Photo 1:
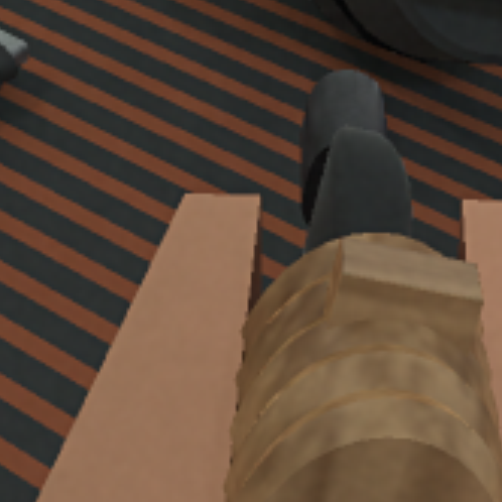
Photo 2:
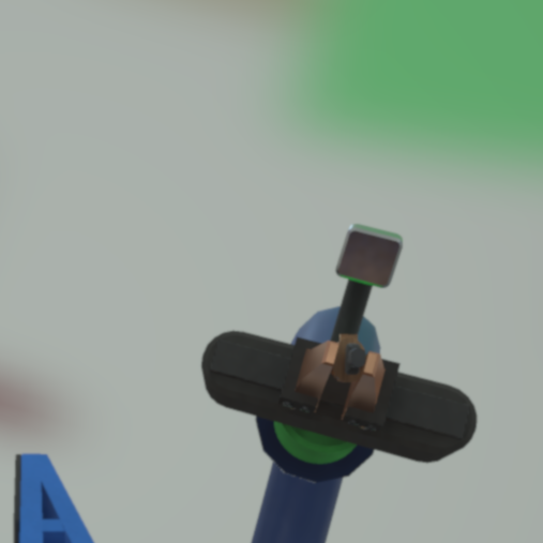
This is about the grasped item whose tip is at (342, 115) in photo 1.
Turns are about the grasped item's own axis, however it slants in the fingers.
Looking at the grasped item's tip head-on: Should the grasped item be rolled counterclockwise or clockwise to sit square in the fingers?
clockwise

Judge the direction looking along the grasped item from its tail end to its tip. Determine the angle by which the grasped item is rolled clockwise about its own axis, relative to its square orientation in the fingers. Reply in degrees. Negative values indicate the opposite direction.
12

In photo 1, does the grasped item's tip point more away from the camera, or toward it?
away
